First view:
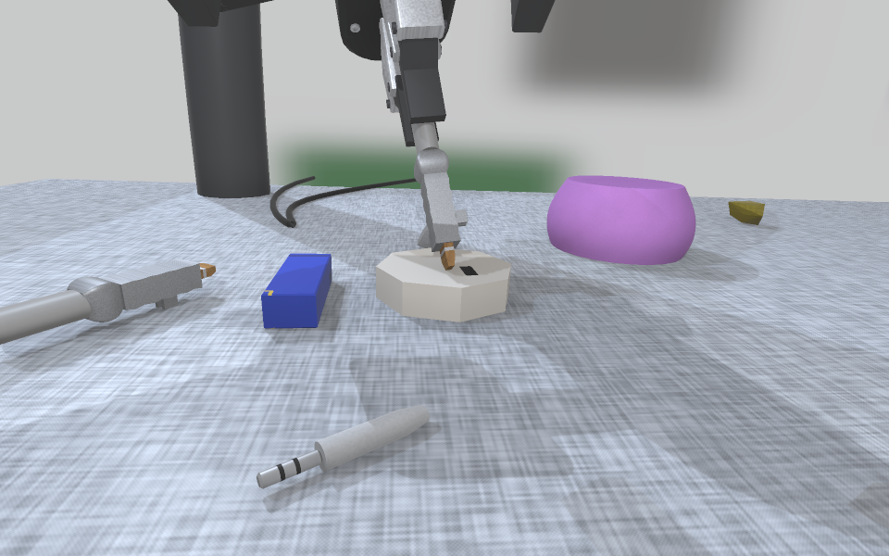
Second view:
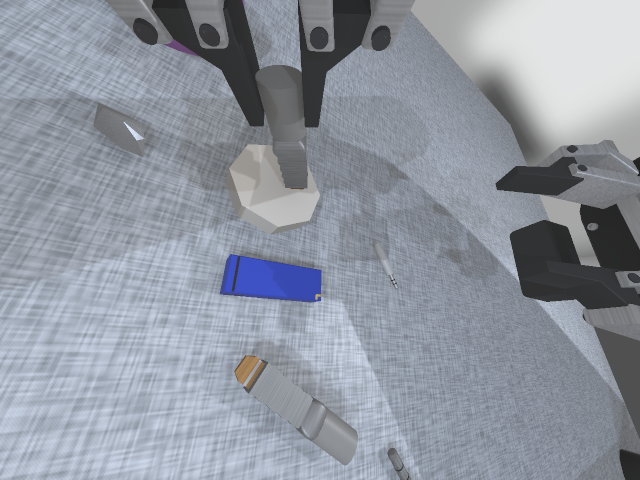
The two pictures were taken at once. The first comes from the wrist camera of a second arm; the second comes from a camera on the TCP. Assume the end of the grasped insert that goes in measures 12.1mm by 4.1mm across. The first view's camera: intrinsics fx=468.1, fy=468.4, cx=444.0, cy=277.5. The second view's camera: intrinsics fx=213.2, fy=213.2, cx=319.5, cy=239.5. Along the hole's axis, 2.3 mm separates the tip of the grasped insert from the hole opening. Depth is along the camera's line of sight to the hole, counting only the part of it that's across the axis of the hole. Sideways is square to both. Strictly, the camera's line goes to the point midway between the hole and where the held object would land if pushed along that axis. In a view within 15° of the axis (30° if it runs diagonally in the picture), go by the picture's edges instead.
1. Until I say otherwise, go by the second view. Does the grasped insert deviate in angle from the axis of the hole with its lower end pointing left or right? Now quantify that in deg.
22° right
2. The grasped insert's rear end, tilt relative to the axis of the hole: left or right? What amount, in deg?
22° left
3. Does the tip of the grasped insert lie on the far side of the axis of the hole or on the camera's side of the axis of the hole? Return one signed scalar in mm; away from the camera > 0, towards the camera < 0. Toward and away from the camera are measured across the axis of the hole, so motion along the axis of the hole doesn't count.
-6.5
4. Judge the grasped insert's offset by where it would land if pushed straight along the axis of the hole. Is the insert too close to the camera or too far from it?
Too close
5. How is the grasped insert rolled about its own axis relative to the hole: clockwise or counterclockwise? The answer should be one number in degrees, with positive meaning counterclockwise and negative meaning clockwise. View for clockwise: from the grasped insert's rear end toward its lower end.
0
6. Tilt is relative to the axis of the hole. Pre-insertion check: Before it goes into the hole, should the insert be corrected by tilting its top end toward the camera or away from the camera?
Its top end should be tilted 23° away from the camera.
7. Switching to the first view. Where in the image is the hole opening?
[468, 270]
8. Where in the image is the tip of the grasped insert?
[450, 268]
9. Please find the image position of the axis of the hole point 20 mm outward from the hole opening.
[471, 227]
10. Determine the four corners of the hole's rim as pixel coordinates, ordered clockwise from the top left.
[458, 266], [470, 266], [478, 275], [466, 275]
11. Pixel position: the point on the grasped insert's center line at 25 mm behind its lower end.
[439, 214]
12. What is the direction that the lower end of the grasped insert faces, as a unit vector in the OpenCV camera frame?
[0.18, 0.97, -0.17]
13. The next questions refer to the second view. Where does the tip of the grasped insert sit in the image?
[297, 187]
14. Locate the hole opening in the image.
[292, 176]
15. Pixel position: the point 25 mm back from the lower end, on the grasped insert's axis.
[294, 167]
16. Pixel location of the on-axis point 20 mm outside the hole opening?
[305, 160]
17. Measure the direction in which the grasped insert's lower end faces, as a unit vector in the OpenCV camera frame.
[-0.02, 0.23, 0.97]
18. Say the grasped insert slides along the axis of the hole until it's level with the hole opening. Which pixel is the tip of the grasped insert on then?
[296, 189]
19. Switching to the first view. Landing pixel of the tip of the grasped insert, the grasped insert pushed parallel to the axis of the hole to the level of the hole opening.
[449, 273]
